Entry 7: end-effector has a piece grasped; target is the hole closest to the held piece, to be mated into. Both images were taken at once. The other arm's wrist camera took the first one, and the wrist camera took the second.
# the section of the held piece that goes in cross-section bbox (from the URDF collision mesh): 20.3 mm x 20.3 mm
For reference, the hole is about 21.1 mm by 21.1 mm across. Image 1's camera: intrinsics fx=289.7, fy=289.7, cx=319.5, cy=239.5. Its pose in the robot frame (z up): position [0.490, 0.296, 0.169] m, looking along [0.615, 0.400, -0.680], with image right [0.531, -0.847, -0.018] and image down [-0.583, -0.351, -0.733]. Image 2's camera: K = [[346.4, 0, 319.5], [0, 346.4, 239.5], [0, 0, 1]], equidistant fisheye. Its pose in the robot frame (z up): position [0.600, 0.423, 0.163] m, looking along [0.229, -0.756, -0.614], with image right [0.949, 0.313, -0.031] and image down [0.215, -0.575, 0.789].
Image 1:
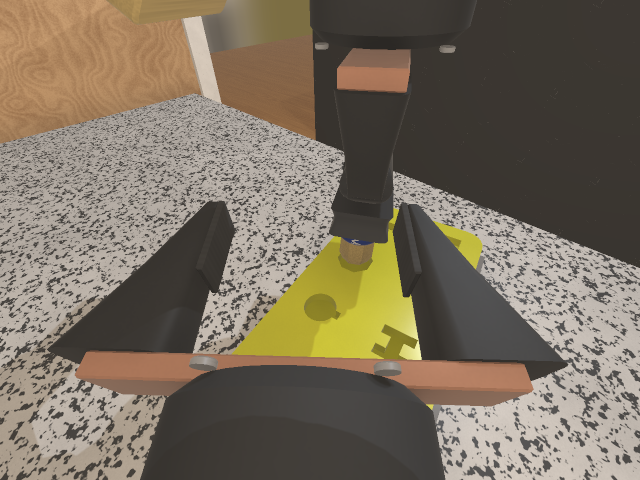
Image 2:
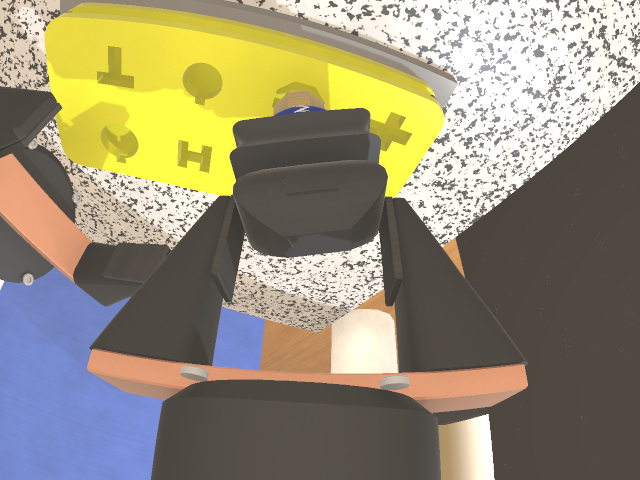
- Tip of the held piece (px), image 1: [355, 256]
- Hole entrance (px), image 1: [355, 259]
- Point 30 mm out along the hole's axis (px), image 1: [358, 223]
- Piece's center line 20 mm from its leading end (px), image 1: [359, 230]
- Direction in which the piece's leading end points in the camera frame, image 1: [-0.06, 0.82, 0.57]
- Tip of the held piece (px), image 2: [298, 106]
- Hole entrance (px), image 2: [298, 104]
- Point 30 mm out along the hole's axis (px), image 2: [291, 145]
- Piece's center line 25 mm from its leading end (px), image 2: [303, 141]
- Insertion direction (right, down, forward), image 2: [0.03, -0.79, 0.61]
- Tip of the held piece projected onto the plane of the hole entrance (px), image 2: [298, 104]
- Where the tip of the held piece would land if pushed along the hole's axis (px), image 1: [354, 258]
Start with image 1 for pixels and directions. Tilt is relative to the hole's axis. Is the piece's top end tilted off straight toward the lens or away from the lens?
Away from the lens, 8 degrees.
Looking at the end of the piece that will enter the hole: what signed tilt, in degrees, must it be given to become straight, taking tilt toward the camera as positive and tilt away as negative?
-8°
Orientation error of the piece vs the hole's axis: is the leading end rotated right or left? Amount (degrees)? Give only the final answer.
3° left
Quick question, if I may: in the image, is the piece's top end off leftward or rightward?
It is off 3° rightward.
